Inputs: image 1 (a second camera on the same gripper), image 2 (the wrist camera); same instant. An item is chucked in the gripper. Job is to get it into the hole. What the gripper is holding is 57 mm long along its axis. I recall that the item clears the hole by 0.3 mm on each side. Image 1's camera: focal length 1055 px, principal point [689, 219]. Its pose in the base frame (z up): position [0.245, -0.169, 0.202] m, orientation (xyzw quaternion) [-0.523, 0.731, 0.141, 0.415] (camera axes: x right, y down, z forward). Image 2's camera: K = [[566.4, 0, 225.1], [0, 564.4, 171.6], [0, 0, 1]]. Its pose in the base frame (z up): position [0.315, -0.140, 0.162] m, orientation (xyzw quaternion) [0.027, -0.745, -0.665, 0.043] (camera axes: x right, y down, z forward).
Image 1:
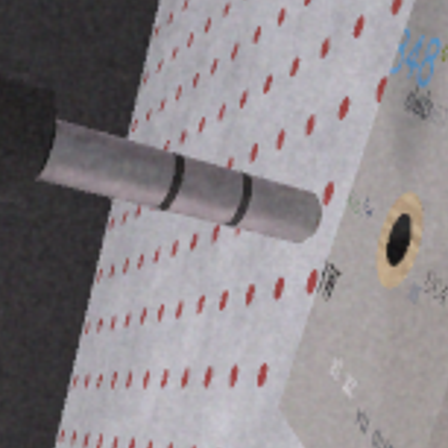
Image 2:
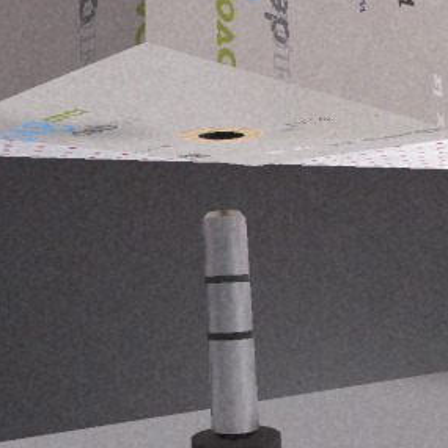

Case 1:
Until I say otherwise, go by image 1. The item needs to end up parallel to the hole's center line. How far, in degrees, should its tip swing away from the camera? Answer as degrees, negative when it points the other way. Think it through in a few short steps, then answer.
If it were straight, the item would be seen about 71° from end-on
It's seen about 66° from end-on
Its rear end leans 71 - 66 = 5° towards the camera, so its tip points away from the camera
Final answer: -5
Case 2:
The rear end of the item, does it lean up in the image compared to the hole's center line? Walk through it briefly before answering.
Tip at [312, 219]
30 mm back along its center line: [33, 145]
If it were straight, that would be at [26, 153]
The difference has a component of 8.7 px up in the image
At about 9.93 px/mm, that's 8.7 / 9.93 = 0.9 mm
Its rear end leans asin(0.9 / 30) = 2° that way, so its tip points down in the image
Final answer: yes
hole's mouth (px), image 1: [399, 239]
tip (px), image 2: [223, 212]
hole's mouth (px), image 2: [221, 135]
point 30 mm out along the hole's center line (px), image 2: [227, 346]
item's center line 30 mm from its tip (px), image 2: [235, 435]
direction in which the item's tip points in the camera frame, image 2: [-0.06, -0.98, 0.20]
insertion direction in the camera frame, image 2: [-0.03, -0.99, 0.11]
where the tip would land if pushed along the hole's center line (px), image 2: [221, 135]
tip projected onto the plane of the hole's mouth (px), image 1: [399, 239]
